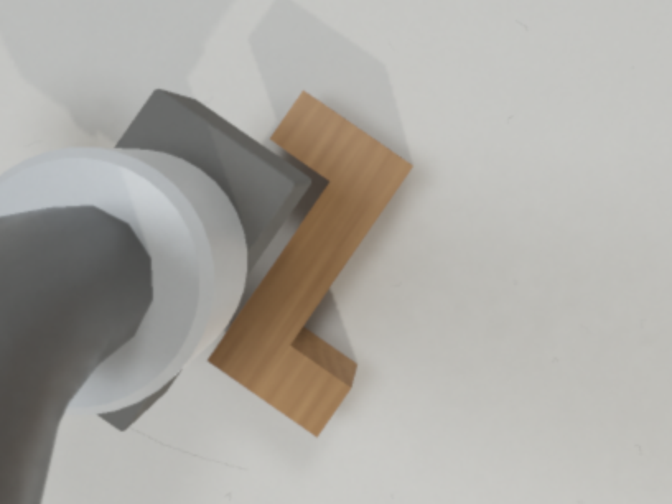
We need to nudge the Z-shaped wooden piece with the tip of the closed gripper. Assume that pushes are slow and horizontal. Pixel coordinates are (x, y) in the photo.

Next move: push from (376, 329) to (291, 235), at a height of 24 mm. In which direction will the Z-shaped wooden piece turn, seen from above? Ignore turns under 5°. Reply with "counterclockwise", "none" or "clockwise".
none
